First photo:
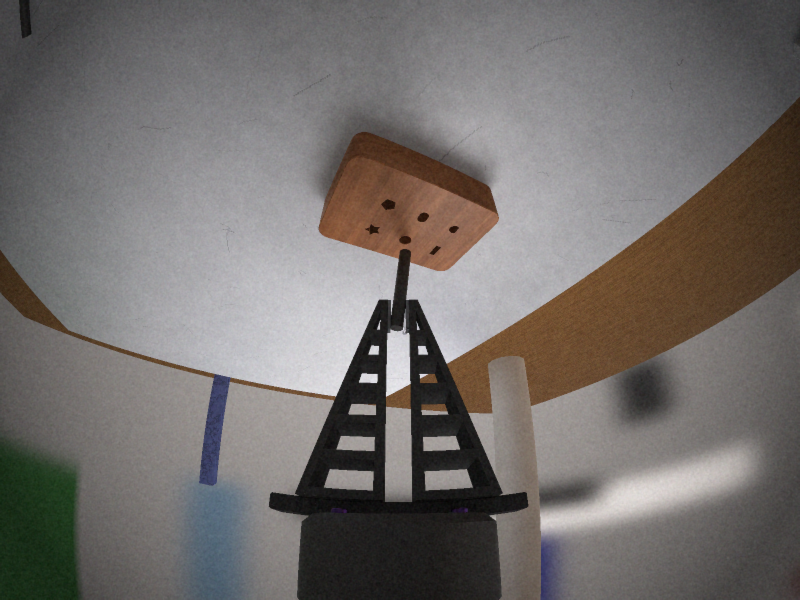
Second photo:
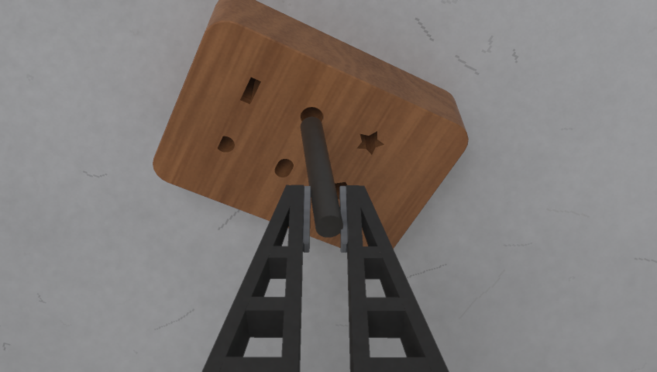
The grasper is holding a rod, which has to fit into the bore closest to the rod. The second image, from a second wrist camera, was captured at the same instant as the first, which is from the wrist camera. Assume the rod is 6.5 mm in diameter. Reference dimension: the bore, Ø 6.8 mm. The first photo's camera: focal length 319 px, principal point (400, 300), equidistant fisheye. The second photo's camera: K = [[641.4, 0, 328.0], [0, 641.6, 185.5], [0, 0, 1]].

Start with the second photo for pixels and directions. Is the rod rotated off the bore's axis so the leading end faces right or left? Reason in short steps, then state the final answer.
Leading end at (311, 126)
30 mm back along its center line: (322, 185)
If it were straight, that would be at (309, 186)
The difference has a component of 12.3 px right
At about 3.99 px/mm, that's 12.3 / 3.99 = 3.1 mm
Its rear end leans asin(3.1 / 30) = 6° that way, so its leading end points left
=> Left

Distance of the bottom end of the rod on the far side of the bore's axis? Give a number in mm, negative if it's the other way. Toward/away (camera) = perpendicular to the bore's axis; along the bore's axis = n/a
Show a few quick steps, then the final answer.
The second photo: leading end at (311, 126), bore at (311, 117)
The first photo: leading end at (405, 252), bore at (405, 240)
Let g be the gap along the axis, d the offset away from the second photo's camera, and s the offset to the right in the second photo
s ≈ 0.0 mm
In the second photo it looks 2.6 mm out along the axis: 0.48 g + 0.88 d = 2.6
In the first photo it looks 6.9 mm out along the axis: 0.75 g - 0.66 d - 0.04 s = 6.9
Solving: g = 8.0 mm, d = -1.4 mm
=> -1.4

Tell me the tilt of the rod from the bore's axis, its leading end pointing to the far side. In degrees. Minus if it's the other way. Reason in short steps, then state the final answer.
If it were straight, the rod would be seen about 30° from end-on
It's seen about 30° from end-on
Its rear end leans 30 - 30 = 0°
=> 0
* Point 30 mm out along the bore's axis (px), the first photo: (405, 284)
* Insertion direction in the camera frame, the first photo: [0.00, -0.86, 0.52]
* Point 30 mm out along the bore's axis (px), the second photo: (310, 173)
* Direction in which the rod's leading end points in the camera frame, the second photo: [-0.11, -0.57, 0.82]
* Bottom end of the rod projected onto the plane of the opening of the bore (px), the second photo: (311, 113)
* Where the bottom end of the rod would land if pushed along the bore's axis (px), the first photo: (405, 241)
